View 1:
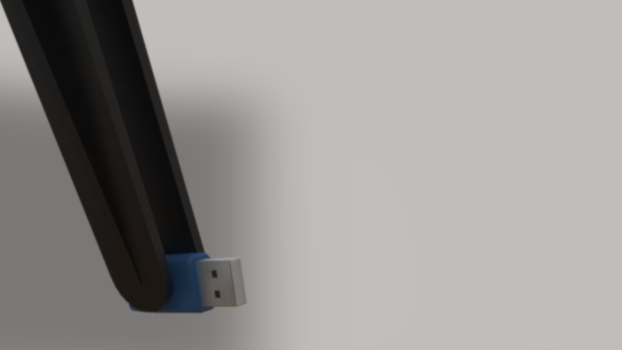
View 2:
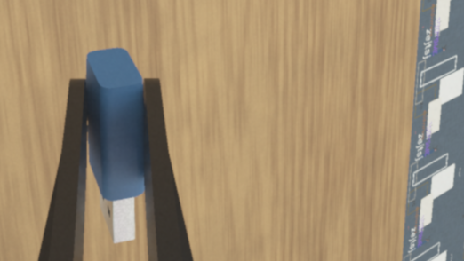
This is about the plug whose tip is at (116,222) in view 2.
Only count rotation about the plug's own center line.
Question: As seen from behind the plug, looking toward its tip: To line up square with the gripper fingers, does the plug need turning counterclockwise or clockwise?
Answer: clockwise
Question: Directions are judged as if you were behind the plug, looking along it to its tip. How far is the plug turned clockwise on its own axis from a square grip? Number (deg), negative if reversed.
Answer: -14.4
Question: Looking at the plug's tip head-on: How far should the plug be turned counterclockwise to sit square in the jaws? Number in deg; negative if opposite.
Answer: 14.4
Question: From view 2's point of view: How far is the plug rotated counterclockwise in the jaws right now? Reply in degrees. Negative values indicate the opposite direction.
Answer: 14.4
